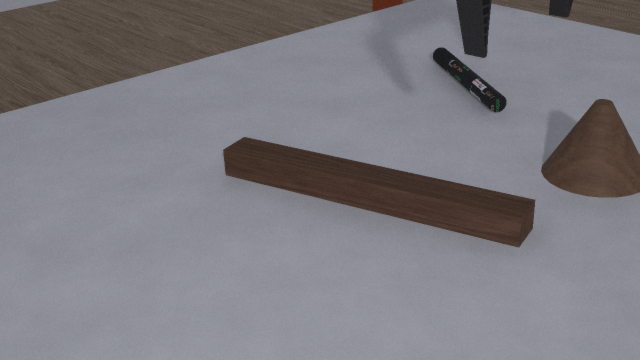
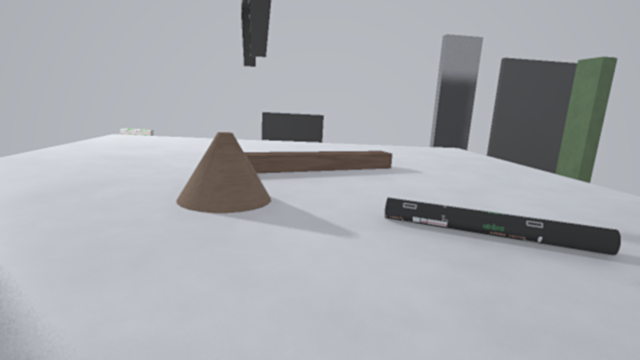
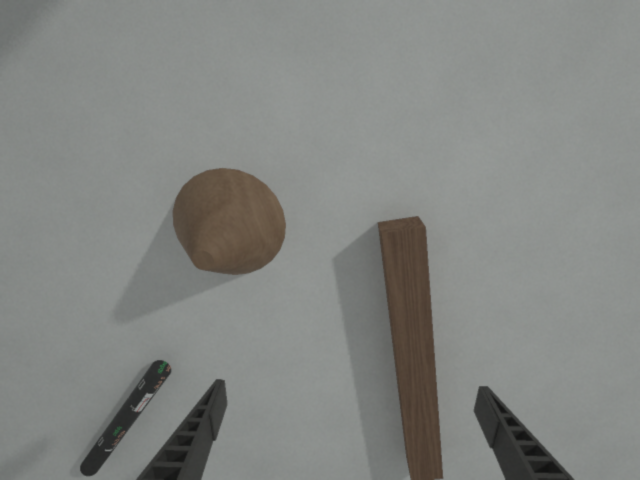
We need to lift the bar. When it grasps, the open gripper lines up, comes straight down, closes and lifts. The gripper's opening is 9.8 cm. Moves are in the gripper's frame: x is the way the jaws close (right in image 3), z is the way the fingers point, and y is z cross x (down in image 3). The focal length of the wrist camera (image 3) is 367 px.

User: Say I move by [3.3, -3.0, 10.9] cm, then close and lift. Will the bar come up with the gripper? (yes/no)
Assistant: yes
